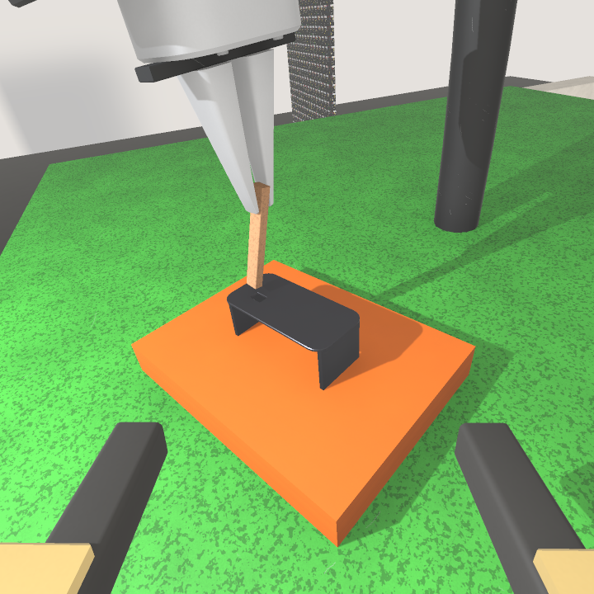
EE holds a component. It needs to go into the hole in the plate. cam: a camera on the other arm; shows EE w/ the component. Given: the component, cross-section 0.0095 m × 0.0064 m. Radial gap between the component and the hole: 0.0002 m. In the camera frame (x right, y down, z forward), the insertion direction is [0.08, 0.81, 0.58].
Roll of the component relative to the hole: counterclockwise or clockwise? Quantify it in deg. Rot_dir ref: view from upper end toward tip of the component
Hard to tell from this view: probably between 6 degrees clockwise and 23 degrees counterclockwise. I'd look again from closer, or from another side.
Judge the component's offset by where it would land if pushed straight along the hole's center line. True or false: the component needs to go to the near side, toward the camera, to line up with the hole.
True
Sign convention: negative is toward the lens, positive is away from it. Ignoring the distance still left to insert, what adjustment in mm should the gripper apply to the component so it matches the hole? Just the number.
-6.0
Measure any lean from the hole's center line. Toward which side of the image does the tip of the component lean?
Left
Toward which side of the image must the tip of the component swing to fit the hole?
Right
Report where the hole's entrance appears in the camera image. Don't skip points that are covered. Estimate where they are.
(258, 297)
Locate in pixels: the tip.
(254, 284)
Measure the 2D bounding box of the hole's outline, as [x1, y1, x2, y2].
[249, 292, 267, 302]
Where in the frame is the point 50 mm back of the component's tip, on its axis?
(258, 215)
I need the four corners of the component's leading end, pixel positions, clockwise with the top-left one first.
(246, 283), (253, 280), (262, 286), (255, 289)
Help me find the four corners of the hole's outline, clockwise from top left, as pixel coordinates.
(249, 297), (257, 292), (267, 297), (259, 302)
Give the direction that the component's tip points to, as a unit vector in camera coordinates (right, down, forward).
[-0.11, 0.83, 0.55]
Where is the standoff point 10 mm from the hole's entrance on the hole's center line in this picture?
(256, 284)
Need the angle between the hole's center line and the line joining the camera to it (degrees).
55 degrees
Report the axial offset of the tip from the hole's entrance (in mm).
6.6 mm
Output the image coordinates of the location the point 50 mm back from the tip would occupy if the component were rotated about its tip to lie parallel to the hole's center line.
(242, 216)
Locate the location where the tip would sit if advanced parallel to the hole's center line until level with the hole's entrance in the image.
(255, 292)
